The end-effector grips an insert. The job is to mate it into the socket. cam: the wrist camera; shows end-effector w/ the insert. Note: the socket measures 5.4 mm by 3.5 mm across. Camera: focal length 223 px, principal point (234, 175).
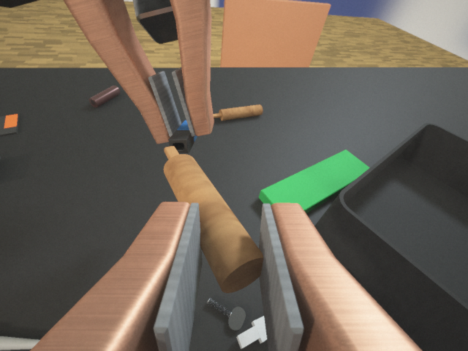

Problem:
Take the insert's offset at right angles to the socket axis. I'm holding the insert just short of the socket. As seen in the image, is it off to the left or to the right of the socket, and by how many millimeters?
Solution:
To the left, 3.3 mm
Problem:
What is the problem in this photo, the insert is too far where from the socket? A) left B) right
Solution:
A
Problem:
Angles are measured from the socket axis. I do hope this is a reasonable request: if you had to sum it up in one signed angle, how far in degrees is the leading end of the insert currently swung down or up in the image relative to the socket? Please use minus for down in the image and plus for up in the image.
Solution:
+10°
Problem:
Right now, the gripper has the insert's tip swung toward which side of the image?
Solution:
Left
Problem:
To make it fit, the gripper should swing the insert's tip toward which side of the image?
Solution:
Right
